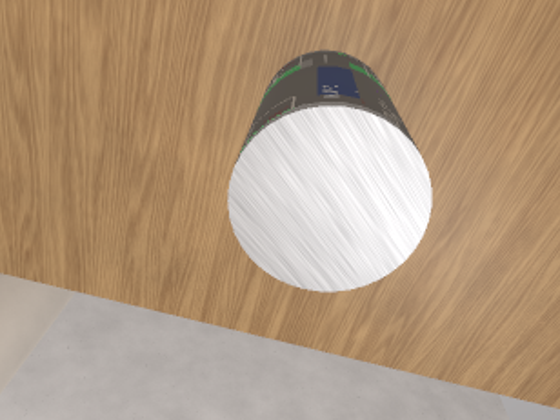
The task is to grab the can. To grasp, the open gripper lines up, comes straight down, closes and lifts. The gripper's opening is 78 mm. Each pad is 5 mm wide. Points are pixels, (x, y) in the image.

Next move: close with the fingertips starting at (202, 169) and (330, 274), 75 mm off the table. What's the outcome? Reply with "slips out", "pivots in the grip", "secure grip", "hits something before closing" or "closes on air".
slips out
